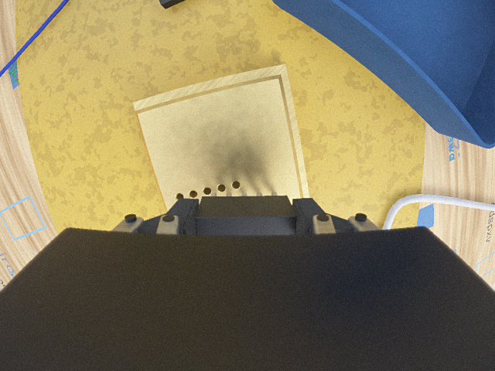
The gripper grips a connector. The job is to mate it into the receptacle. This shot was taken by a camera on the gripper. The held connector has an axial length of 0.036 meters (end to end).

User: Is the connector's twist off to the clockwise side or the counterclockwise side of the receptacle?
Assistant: clockwise

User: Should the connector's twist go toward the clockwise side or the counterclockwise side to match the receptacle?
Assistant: counterclockwise

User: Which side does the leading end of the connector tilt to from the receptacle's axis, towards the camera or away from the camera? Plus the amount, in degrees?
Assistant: Away, 1°

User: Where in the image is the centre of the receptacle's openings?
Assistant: x=207, y=191

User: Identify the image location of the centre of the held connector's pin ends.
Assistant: x=244, y=194

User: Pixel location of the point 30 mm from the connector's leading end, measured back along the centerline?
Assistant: x=245, y=220

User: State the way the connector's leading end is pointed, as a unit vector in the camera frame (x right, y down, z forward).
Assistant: [-0.05, -0.29, 0.96]

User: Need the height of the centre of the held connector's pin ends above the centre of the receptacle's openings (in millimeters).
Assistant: 1.8 mm

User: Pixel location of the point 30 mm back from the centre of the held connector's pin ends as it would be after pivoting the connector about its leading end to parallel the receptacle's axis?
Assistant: x=244, y=221

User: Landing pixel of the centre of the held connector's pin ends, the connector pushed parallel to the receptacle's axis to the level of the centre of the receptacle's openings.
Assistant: x=244, y=193
